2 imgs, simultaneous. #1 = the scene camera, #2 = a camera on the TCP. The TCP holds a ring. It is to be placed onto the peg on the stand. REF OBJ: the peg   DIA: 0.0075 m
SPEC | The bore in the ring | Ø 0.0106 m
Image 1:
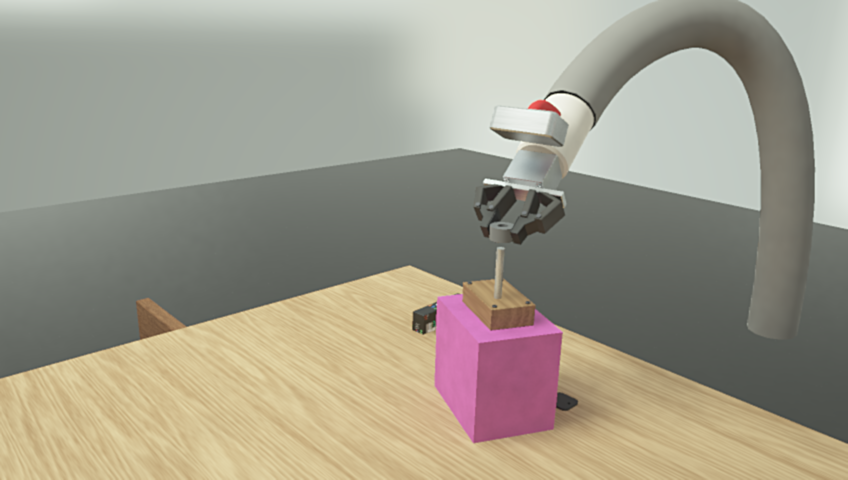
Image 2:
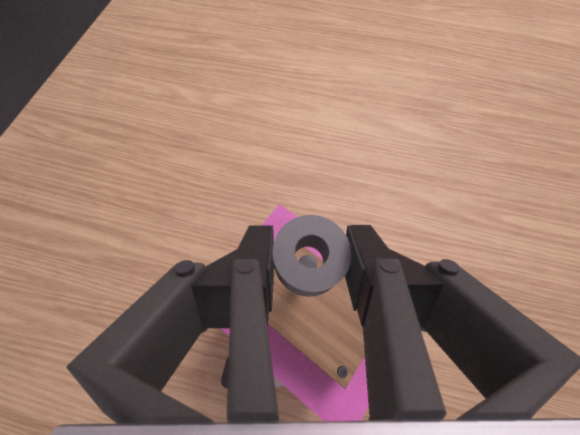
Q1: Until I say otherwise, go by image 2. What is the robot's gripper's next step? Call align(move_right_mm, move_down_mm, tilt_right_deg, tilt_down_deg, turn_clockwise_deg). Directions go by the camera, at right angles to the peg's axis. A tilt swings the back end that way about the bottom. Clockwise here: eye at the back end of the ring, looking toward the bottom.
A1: align(0.5, -0.8, -1, 1, 0)
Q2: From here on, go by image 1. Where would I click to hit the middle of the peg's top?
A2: [500, 248]
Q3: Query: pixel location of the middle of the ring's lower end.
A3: [502, 239]
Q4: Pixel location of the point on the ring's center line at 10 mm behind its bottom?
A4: [502, 229]
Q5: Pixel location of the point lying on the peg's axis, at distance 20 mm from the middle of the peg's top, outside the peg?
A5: [502, 228]
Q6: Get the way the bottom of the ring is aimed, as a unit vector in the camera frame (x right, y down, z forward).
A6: [0.00, 0.95, 0.31]
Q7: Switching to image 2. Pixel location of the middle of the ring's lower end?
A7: [308, 261]
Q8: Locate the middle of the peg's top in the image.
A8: [307, 264]
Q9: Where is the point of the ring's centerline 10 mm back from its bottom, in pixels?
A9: [310, 254]
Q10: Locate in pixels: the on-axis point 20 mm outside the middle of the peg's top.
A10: [312, 251]
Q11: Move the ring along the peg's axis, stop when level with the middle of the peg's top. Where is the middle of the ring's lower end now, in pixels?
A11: [306, 266]
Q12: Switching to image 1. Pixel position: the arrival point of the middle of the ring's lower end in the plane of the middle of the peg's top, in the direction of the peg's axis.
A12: [501, 248]
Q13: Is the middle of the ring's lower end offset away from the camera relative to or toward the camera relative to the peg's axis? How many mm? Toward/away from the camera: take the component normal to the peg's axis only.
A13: 0.4 mm away
